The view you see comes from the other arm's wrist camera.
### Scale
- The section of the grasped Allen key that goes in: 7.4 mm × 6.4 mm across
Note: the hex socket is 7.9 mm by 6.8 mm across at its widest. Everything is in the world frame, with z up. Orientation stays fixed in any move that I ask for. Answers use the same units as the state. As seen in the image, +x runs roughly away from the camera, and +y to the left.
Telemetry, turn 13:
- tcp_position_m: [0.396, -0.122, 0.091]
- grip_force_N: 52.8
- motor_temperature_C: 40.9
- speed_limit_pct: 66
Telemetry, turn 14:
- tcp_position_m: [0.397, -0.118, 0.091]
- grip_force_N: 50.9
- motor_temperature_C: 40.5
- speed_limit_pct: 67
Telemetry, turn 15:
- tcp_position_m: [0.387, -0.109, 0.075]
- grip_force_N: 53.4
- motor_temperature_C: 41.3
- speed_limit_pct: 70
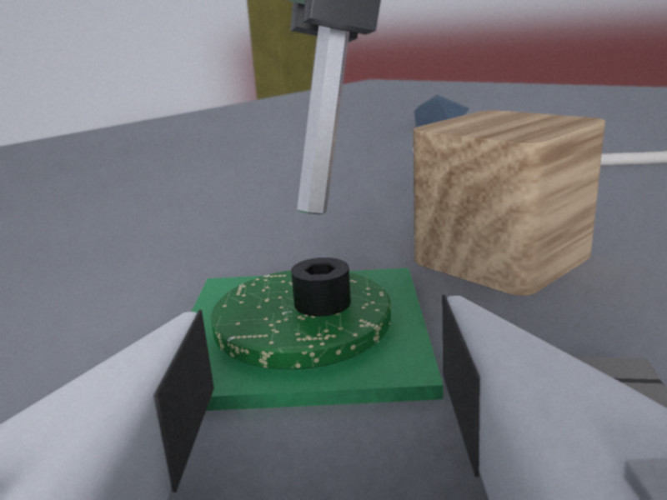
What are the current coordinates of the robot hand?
[0.387, -0.109, 0.075]
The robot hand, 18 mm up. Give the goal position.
[0.387, -0.109, 0.093]
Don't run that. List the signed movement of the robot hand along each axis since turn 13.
[-0.009, 0.013, -0.016]
